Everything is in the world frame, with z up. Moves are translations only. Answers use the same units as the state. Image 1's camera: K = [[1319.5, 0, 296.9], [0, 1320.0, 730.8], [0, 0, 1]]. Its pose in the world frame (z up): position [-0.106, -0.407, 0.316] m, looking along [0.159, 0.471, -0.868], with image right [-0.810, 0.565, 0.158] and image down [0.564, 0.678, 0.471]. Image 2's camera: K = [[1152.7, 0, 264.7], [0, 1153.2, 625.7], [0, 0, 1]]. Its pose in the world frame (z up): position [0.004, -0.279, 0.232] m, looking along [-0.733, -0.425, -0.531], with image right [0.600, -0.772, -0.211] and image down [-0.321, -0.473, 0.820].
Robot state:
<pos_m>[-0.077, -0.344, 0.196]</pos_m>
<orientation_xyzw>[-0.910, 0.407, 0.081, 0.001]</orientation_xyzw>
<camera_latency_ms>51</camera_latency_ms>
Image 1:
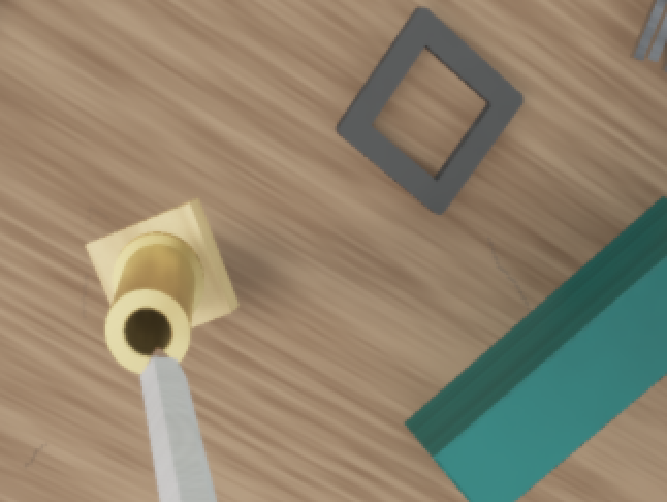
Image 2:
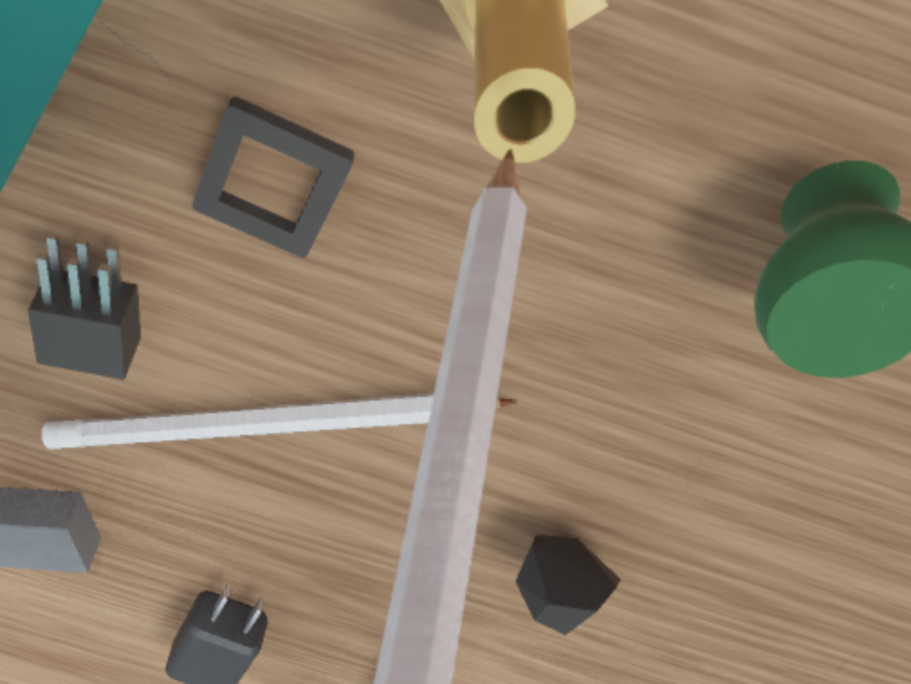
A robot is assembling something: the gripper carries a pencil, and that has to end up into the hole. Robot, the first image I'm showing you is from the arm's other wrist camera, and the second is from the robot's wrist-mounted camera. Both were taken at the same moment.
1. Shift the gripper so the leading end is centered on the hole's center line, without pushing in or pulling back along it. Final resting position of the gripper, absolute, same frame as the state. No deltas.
[-0.075, -0.346, 0.196]
